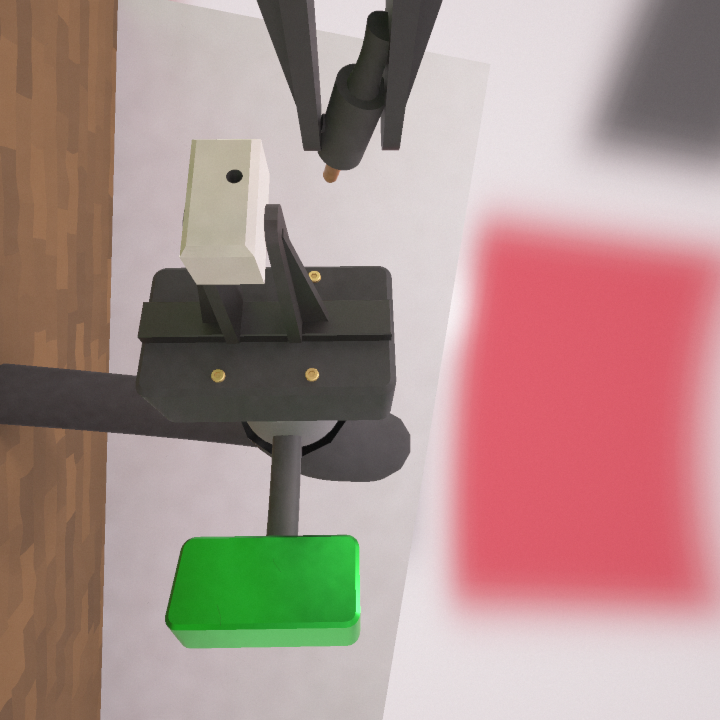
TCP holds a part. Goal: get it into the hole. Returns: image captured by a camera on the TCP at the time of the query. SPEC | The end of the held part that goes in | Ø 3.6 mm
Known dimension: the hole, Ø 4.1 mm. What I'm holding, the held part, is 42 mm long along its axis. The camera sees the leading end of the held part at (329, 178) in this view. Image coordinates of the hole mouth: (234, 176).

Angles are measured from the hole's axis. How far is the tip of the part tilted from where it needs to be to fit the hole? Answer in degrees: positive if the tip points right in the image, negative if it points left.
-15°
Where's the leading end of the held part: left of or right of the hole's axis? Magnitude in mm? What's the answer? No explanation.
Right, 22.6 mm
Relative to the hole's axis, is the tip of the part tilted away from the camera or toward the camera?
Away
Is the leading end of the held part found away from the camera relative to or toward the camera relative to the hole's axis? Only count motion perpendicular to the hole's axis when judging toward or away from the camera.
Toward
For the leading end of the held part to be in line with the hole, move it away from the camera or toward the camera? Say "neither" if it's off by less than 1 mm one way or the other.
Away
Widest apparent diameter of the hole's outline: 17 px
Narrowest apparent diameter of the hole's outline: 14 px
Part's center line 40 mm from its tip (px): (381, 36)
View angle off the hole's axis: 40°
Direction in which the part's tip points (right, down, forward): [-0.28, 0.26, 0.92]
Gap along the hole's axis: 2.1 mm
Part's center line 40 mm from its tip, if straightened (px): (317, 22)
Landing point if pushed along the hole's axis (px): (329, 183)
